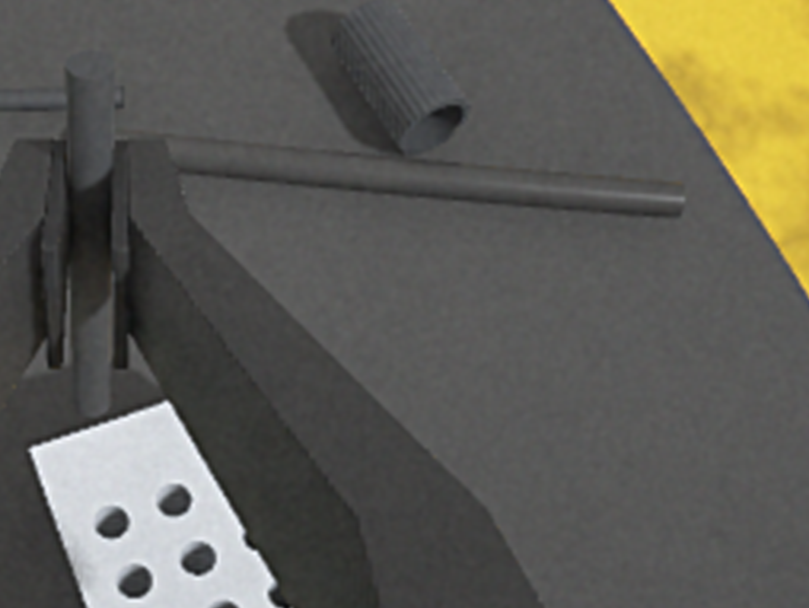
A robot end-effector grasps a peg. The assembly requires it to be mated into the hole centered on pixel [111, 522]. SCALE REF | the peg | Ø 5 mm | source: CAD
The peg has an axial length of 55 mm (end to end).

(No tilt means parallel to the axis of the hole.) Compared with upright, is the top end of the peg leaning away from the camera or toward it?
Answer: away
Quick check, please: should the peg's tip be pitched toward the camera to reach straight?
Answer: No
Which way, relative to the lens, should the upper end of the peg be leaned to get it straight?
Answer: Toward the lens
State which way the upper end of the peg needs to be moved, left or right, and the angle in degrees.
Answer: Left, 7 degrees
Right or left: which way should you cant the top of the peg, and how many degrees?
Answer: Left, 7 degrees
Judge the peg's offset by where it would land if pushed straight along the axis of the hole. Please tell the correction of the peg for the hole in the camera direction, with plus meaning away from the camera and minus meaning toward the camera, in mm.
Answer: -8.3 mm
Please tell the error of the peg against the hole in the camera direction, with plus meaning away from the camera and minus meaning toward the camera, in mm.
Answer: +8.3 mm
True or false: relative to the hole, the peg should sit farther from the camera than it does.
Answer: False
